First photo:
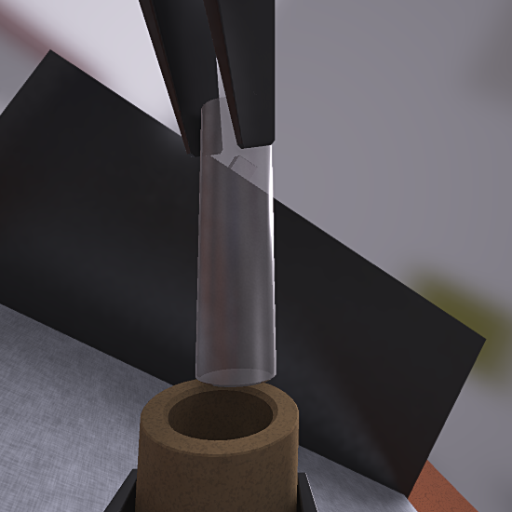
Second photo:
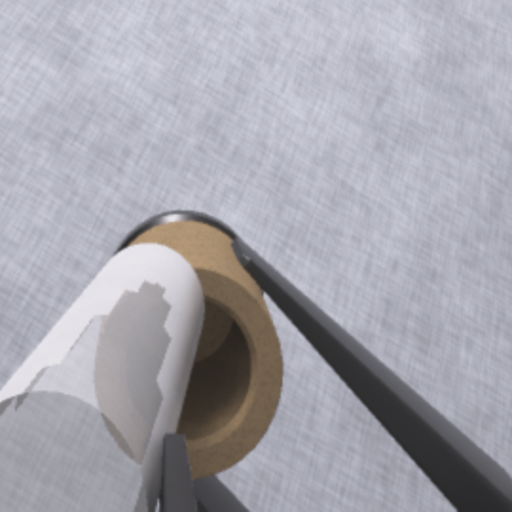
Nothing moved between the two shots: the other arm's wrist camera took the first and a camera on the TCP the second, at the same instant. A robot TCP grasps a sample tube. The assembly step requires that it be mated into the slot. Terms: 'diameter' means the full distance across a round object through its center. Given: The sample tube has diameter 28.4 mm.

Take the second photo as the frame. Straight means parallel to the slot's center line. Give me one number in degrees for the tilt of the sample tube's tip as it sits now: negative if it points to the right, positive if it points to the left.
-7°

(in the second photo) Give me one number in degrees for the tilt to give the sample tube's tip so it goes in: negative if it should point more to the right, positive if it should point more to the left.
+7°

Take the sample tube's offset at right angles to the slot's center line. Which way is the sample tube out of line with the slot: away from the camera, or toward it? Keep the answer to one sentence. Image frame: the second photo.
It is out of line toward the camera.

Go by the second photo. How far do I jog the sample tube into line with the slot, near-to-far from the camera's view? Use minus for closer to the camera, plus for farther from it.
+16.0 mm

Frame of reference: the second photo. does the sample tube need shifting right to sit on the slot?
yes

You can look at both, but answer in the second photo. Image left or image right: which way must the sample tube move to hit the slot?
Image right

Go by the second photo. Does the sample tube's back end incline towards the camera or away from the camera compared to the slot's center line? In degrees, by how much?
towards, 5°

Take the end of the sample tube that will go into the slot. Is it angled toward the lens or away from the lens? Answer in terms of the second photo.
Away from the lens
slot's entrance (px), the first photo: [221, 408]
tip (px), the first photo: [236, 376]
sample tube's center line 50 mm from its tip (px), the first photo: [236, 235]
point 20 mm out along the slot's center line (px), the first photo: [224, 341]
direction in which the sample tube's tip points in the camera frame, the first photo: [0.02, 0.98, -0.22]
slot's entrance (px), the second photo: [189, 370]
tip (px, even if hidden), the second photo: [148, 305]
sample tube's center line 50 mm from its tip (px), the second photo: [111, 377]
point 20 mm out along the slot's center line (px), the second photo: [192, 409]
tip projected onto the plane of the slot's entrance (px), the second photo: [148, 302]
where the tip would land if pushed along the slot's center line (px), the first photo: [235, 382]

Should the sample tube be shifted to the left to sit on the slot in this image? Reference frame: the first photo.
Yes

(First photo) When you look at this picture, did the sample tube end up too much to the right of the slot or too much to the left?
right

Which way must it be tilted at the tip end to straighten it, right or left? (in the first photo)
left

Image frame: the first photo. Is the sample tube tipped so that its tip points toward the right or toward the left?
Its tip points toward the right.

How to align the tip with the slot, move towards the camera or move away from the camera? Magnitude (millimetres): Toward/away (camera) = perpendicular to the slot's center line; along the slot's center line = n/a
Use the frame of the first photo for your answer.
towards, 18.1 mm

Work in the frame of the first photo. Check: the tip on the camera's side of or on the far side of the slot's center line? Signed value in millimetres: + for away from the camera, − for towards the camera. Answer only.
18.1
